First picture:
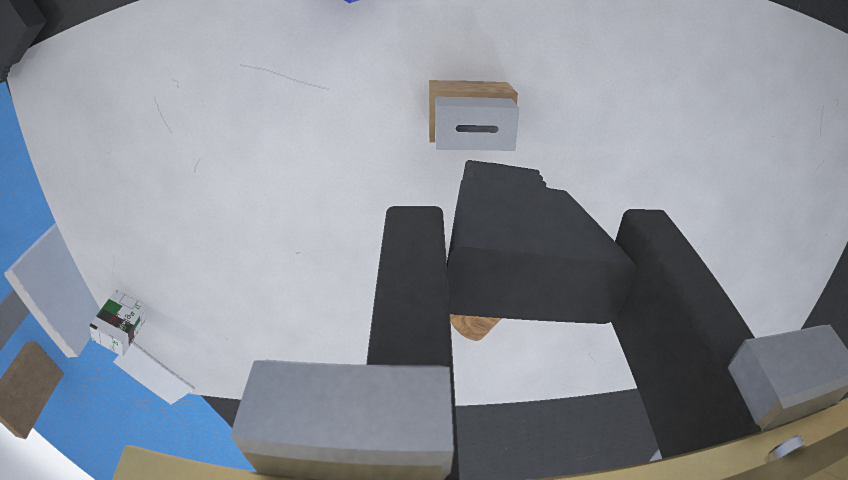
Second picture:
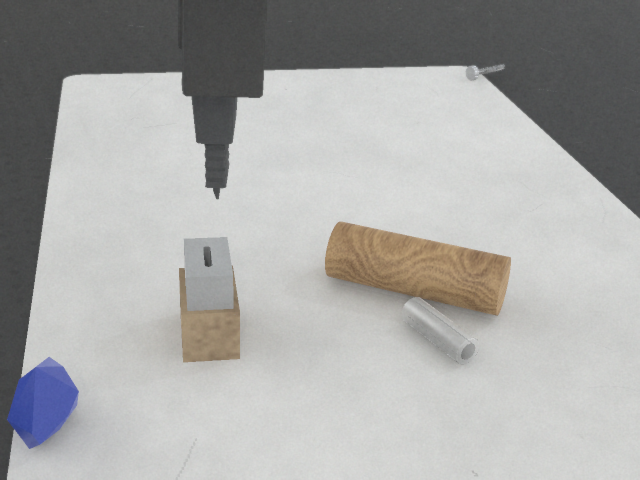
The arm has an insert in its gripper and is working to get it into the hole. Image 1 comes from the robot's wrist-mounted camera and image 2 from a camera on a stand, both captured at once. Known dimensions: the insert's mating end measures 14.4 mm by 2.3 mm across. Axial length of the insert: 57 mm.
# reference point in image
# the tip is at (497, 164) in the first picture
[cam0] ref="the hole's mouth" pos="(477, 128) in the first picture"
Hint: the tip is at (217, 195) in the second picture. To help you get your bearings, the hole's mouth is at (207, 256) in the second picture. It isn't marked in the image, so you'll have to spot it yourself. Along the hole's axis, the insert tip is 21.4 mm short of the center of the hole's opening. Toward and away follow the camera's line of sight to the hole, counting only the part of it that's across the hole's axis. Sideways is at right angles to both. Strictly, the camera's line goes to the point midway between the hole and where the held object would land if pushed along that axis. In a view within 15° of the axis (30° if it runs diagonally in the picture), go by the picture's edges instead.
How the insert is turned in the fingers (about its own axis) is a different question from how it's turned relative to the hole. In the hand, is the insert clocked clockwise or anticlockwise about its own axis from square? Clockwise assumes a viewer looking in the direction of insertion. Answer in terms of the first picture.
Clockwise
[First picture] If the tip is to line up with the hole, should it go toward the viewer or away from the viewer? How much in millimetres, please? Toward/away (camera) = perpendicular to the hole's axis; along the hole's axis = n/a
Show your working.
The first picture: tip at (497, 164), hole at (477, 128)
The second picture: tip at (217, 195), hole at (207, 256)
Let g be the gap along the axis, d the offset away from the first picture's camera, and s the offset to the right in the first picture
s ≈ 1.8 mm
In the first picture it looks 12.0 mm out along the axis: 0.33 g + 0.94 d - 0.02 s = 12.0
In the second picture it looks 20.6 mm out along the axis: 0.88 g + 0.21 d + 0.44 s = 20.6
Solving: g = 21.2 mm, d = 5.4 mm
Final answer: Toward, 5.4 mm
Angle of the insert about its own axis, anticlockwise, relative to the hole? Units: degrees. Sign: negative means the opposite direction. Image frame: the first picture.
-7
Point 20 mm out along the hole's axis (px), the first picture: (485, 150)
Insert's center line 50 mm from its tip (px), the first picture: (535, 268)
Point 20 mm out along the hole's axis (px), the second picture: (206, 204)
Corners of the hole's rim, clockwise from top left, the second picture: (202, 246), (210, 246), (212, 266), (204, 266)
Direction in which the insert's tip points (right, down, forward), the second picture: [-0.04, 0.88, 0.47]
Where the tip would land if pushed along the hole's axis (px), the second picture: (218, 250)
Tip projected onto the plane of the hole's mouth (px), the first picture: (487, 140)
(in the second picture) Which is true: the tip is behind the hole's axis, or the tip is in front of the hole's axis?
Behind
